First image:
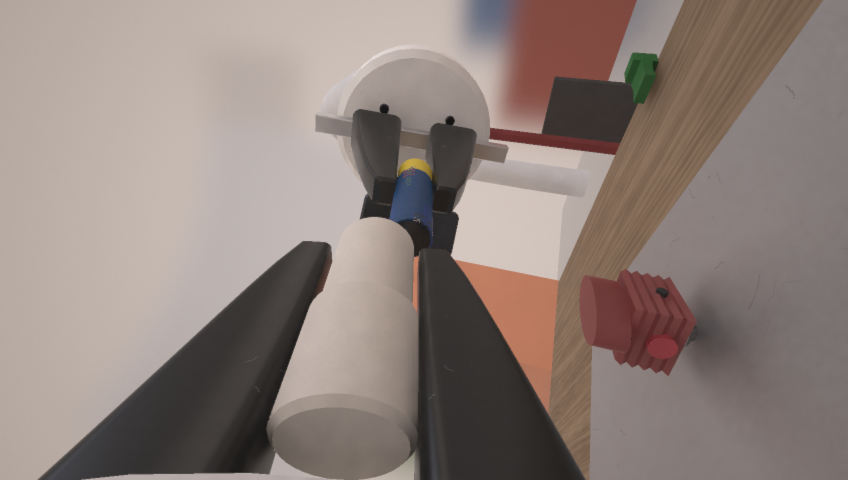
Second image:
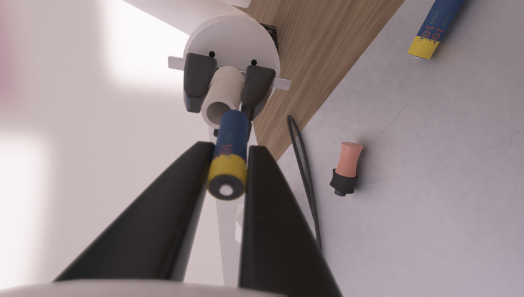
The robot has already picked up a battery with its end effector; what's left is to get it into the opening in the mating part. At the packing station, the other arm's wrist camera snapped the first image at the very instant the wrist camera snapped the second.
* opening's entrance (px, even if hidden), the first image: (376, 248)
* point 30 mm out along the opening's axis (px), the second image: (210, 143)
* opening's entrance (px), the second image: (219, 113)
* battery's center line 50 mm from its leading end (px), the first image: (415, 174)
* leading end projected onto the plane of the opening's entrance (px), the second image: (235, 114)
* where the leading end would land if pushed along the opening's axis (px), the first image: (408, 255)
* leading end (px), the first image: (409, 239)
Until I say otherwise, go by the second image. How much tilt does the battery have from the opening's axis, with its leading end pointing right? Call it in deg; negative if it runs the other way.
-1
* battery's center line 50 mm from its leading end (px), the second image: (226, 188)
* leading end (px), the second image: (234, 121)
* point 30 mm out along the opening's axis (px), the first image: (385, 200)
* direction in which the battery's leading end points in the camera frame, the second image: [-0.04, -0.58, 0.81]
